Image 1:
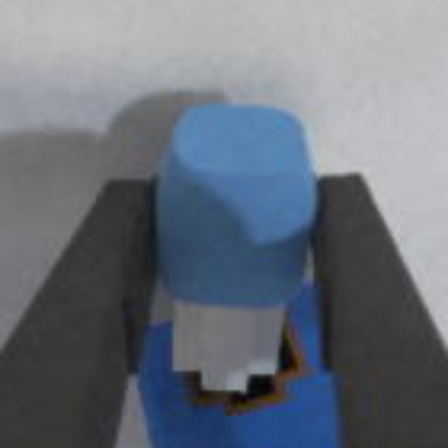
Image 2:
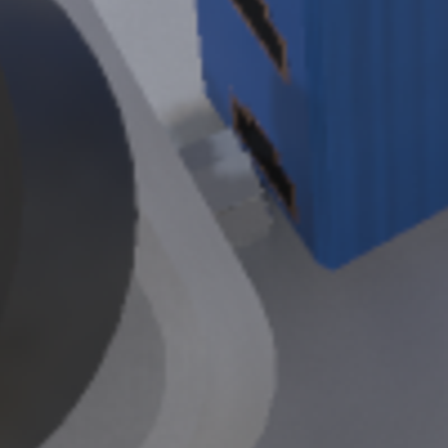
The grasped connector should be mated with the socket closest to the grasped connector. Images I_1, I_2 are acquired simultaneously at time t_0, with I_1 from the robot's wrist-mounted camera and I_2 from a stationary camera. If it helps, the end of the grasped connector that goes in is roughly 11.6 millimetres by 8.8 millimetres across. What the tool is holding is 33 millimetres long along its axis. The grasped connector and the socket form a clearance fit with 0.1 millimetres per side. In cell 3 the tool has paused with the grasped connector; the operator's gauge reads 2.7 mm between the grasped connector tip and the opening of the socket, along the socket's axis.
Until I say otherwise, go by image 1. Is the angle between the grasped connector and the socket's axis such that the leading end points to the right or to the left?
left
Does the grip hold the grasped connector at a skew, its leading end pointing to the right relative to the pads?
no
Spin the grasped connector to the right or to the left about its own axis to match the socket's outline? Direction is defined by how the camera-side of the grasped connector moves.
right
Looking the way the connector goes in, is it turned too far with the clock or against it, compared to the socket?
With it
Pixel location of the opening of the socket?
x=241, y=358
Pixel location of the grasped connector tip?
x=224, y=348
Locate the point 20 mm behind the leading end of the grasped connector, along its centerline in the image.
x=233, y=232
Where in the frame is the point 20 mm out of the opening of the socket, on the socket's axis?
x=231, y=248
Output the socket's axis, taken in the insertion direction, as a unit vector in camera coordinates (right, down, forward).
[0.06, 0.79, 0.62]
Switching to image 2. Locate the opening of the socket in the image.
x=264, y=156
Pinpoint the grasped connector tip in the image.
x=251, y=181
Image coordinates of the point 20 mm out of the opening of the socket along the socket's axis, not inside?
x=103, y=243
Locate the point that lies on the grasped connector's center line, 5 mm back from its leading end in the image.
x=209, y=198
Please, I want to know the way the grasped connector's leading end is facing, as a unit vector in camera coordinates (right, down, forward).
[0.90, -0.35, 0.28]
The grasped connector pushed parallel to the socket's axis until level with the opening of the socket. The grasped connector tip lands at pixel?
x=272, y=169
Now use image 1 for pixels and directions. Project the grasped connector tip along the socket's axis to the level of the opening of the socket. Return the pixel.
x=226, y=361
